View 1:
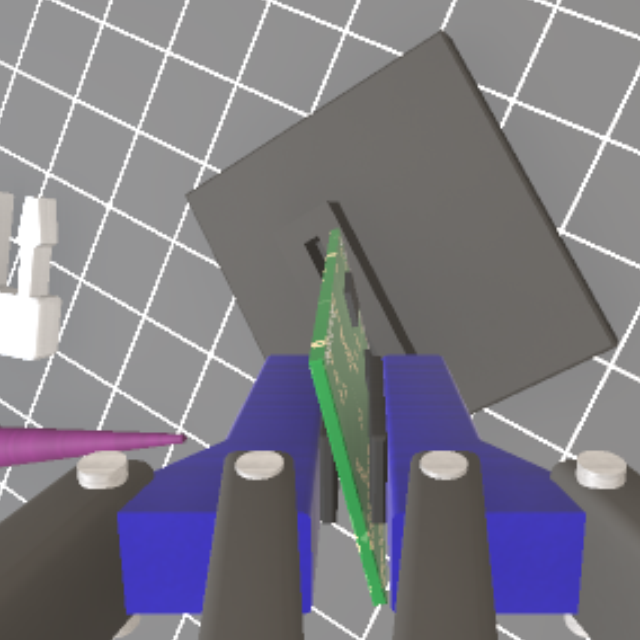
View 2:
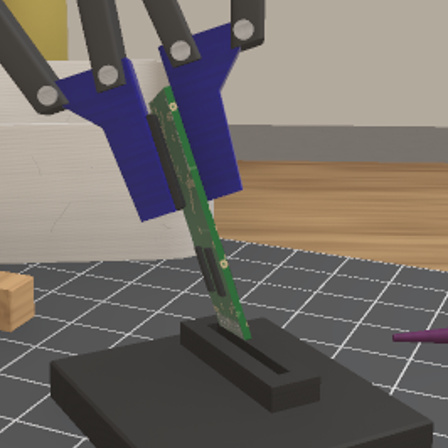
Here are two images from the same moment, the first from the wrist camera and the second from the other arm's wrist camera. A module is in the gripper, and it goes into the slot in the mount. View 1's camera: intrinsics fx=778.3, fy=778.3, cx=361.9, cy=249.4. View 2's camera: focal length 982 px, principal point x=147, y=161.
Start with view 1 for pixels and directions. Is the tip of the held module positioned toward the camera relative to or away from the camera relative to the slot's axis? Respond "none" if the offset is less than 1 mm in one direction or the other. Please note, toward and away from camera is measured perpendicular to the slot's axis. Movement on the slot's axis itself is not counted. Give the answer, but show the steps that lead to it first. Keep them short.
View 1: tip at x=354, y=308, slot at x=348, y=314
View 2: tip at x=235, y=332, slot at x=246, y=347
Let g be the gap along the axis, d the offset away from view 1's camera, and s the offset downward in view 1
s ≈ -0.8 mm
In view 1 it looks -1.4 mm out along the axis: 0.35 g + 0.94 d + 0.01 s = -1.4
In view 2 it looks 3.4 mm out along the axis: 0.92 g + 0.15 d + 0.37 s = 3.4
Solving: g = 4.5 mm, d = -3.2 mm
=> Toward

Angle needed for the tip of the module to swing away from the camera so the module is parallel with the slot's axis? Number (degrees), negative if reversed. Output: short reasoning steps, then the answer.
Tip at x=354, y=308
50 mm back along its center line: x=350, y=448
If it were straight, that would be at x=215, y=350
The difference has a component of 86.6 px toward the camera
At about 7.63 px/mm, that's 86.6 / 7.63 = 11.3 mm
Its tail end leans asin(11.3 / 50) = 13° that way, so its tip points away from the camera
=> -13

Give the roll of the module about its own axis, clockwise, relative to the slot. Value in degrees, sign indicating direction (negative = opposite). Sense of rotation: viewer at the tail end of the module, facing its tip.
18

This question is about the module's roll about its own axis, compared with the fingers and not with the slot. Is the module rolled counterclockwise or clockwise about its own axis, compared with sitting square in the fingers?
Counterclockwise

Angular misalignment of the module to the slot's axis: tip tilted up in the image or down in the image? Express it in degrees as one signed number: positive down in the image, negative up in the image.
-18
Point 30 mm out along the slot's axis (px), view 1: x=281, y=336
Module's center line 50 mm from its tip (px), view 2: x=169, y=129
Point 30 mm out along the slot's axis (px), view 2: x=248, y=226
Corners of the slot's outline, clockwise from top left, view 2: x=206, y=325, x=217, y=322, x=290, y=371, x=278, y=374
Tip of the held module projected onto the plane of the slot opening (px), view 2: x=234, y=349
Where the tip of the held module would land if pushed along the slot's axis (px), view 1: x=362, y=306
